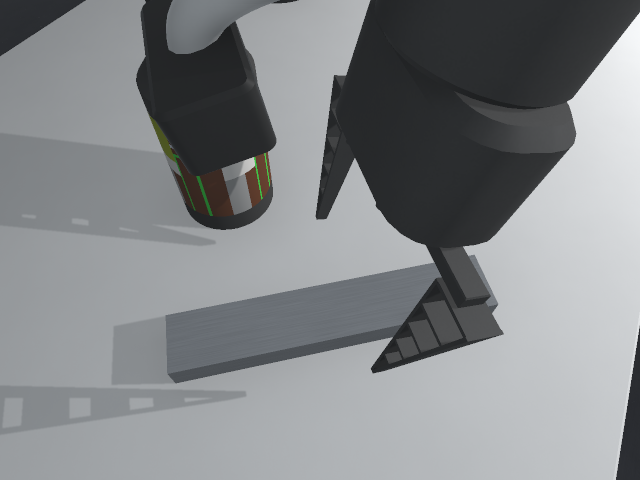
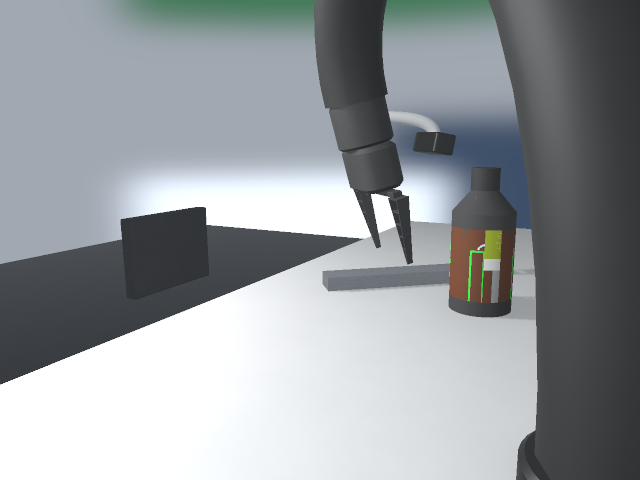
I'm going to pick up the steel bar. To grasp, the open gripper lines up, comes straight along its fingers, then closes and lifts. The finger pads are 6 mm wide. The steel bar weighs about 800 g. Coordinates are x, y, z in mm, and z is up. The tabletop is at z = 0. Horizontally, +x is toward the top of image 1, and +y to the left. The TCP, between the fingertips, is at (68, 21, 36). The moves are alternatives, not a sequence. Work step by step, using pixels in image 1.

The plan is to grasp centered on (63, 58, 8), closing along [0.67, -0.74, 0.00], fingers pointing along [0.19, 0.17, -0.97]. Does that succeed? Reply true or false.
Open fingertips: (215, 371) and (339, 272)
Their height above the table: 8 mm
Way in: a finger hits the steel bar at (211, 365).
Answer: false

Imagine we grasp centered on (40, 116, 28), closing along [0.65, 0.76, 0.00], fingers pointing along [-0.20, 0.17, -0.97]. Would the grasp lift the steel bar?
Open fingertips: (110, 292) and (224, 402)
Their height above the table: 28 mm
Way in: clear.
Between the pads: nothing. They close 11 mm short of it.
Answer: No.

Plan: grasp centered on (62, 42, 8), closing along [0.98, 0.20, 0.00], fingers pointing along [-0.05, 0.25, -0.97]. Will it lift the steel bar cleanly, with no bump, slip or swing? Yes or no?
Open fingertips: (295, 253) and (326, 399)
Their height above the table: 8 mm
Way in: clear.
The fingers overlap it by 9 mm from their tips.
Width at the pads: 33 mm
Once gripped, the pads press on it head-on.
Weight: about 800 g
Center of mass: (332, 315)
The pads can hold that.
Answer: Yes

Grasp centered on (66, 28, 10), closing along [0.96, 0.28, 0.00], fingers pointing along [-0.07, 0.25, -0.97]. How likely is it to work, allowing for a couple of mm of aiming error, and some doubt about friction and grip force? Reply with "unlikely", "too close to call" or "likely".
Open fingertips: (311, 246) and (359, 387)
Their height above the table: 10 mm
Way in: clear.
The fingers overlap it by 7 mm from their tips.
Width at the pads: 34 mm
Once gripped, the pads press on it head-on.
Weight: about 800 g
Center of mass: (332, 315)
The pads can hold that.
Answer: likely

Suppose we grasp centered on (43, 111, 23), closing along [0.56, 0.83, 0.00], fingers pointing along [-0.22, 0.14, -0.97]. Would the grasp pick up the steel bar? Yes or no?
Open fingertips: (117, 297) and (245, 389)
Their height above the table: 23 mm
Way in: clear.
Between the pads: nothing. They close 6 mm short of it.
Answer: No

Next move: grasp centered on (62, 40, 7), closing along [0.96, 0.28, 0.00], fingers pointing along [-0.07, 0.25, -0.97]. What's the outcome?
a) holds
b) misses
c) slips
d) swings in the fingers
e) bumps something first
Open fingertips: (293, 255) and (337, 397)
Their height above the table: 7 mm
Way in: clear.
The fingers overlap it by 11 mm from their tips.
Width at the pads: 34 mm
Once gripped, the pads press on it about 5° from head-on.
Weight: about 800 g
Center of mass: (332, 315)
The pads can hold that.
Answer: a
